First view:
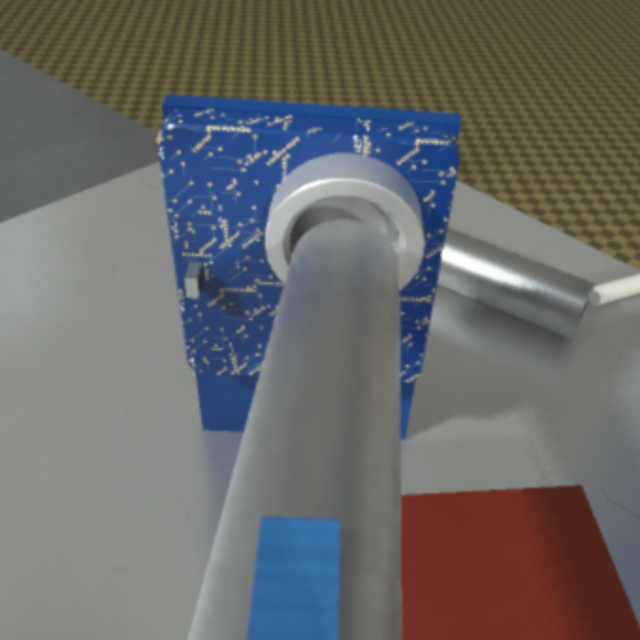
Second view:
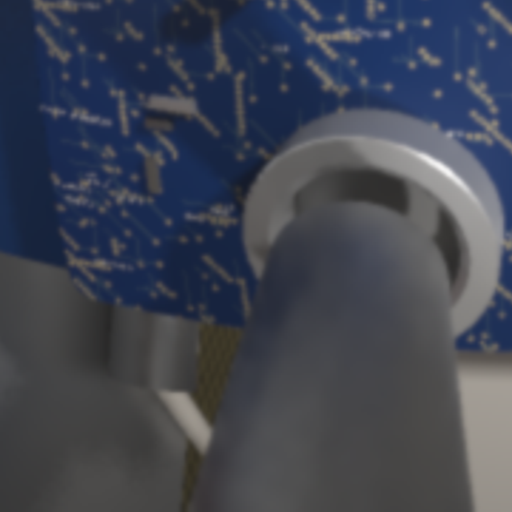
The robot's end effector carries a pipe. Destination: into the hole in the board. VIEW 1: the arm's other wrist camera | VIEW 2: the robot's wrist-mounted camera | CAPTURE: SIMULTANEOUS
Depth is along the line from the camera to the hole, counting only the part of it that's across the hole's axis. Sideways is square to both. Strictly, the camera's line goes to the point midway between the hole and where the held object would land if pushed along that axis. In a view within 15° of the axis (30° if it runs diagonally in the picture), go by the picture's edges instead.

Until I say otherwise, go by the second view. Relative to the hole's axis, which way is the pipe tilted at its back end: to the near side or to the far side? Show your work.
If it were straight, the pipe would be seen about 34° from end-on
It's seen about 29° from end-on
Its back end leans 34 - 29 = 5° to the near side, so its tip points to the far side
Final answer: near side

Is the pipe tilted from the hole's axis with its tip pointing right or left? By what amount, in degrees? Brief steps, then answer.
Tip at (357, 280)
50 mm back along its center line: (341, 440)
If it were straight, that would be at (288, 449)
The difference has a component of 45.3 px right
At about 7.62 px/mm, that's 45.3 / 7.62 = 5.9 mm
Its back end leans asin(5.9 / 50) = 7° that way, so its tip points left
Final answer: left, 7°
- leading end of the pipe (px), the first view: (345, 268)
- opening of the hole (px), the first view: (344, 248)
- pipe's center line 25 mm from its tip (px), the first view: (339, 313)
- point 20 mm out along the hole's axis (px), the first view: (343, 289)
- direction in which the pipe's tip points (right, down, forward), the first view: [0.05, -0.53, 0.85]
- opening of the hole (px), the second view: (367, 252)
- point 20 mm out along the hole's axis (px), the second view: (346, 305)
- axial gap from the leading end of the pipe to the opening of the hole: 10.3 mm
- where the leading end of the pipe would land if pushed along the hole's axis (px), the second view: (367, 254)
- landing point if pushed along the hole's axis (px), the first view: (345, 248)
